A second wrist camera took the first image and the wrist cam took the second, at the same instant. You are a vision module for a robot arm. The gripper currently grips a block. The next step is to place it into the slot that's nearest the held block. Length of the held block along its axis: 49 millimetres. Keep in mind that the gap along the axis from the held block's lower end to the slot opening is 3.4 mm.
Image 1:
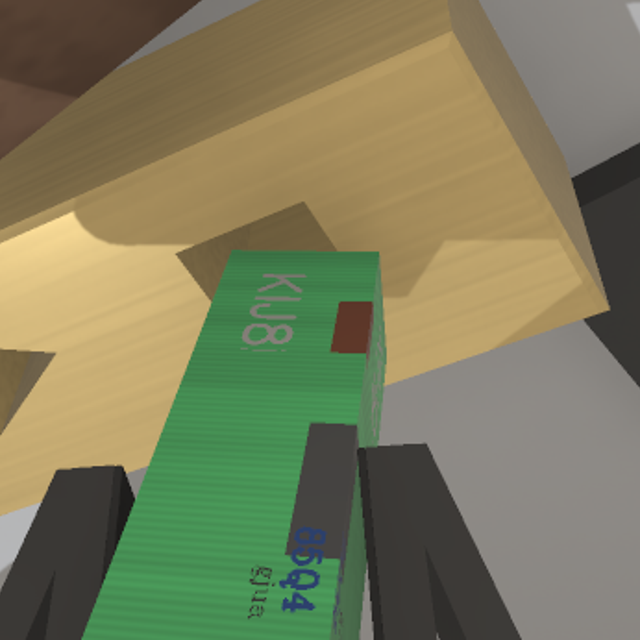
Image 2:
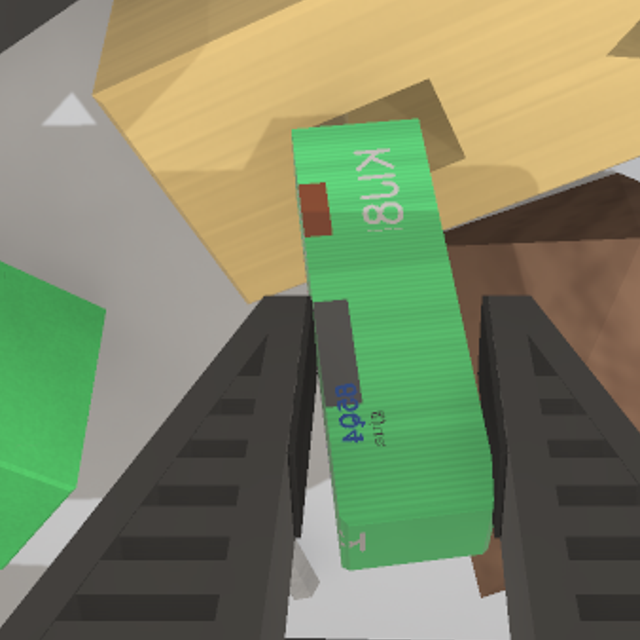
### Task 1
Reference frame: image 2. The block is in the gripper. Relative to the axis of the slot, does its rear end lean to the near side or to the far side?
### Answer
far side
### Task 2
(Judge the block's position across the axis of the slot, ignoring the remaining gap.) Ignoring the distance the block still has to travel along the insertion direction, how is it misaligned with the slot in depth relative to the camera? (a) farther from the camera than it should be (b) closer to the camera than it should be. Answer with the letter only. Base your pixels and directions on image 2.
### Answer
b
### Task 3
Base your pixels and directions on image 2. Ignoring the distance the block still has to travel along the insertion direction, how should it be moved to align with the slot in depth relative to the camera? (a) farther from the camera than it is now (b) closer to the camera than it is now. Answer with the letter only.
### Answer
a
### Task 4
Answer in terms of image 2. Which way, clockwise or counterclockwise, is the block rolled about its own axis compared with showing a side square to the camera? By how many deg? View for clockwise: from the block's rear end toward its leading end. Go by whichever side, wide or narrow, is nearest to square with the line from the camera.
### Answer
clockwise, 6 degrees
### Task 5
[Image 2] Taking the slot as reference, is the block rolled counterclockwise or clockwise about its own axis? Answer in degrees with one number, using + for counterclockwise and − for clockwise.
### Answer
-23
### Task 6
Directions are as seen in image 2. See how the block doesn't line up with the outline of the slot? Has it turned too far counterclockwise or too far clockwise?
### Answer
clockwise
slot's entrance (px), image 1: x=268, y=270
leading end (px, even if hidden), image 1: x=310, y=299
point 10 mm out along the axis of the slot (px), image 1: x=260, y=344
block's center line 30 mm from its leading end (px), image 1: x=255, y=536
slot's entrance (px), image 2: x=390, y=143
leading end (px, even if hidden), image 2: x=354, y=155
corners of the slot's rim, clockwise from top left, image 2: x=311, y=127, x=429, y=78, x=466, y=158, x=354, y=202
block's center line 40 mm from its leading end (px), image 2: x=404, y=454
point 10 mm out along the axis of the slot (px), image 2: x=395, y=194
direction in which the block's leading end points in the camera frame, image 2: [-0.14, -0.83, 0.53]
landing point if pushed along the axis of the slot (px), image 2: x=353, y=138
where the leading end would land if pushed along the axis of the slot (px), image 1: x=311, y=275
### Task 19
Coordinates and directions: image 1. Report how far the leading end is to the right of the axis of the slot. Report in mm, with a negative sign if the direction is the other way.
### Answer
4.4
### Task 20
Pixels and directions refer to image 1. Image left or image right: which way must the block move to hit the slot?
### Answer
Image left
